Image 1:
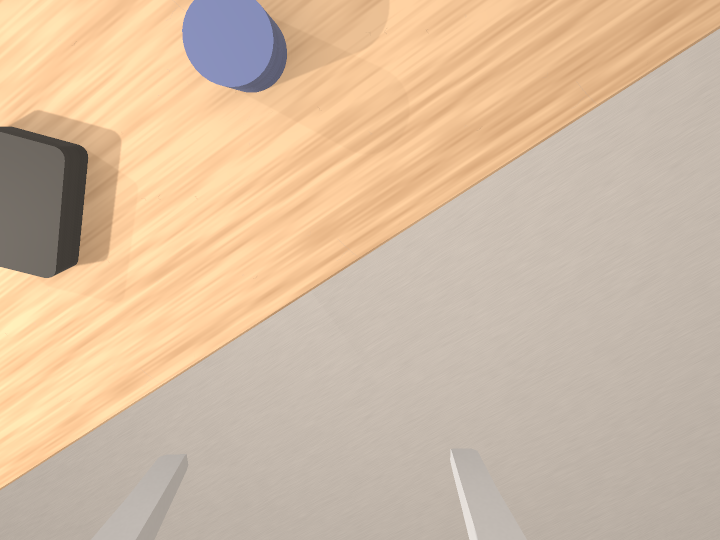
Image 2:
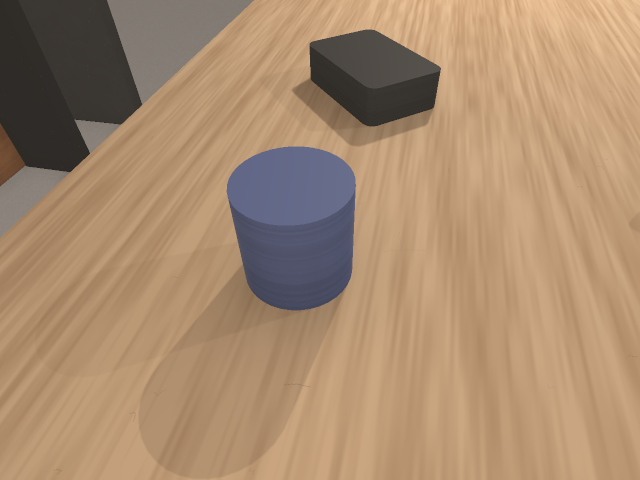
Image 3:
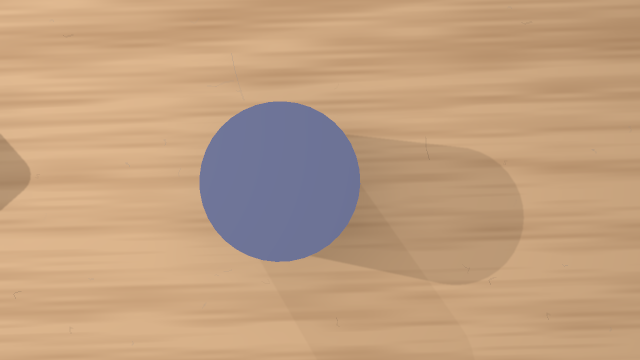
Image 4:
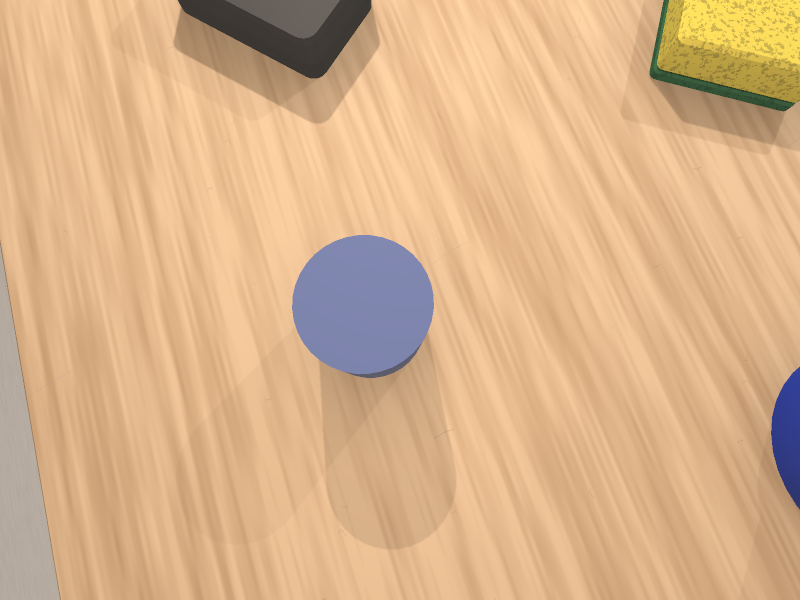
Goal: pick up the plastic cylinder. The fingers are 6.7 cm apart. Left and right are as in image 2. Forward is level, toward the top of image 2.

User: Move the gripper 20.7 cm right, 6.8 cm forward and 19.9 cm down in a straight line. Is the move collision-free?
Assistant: Yes.
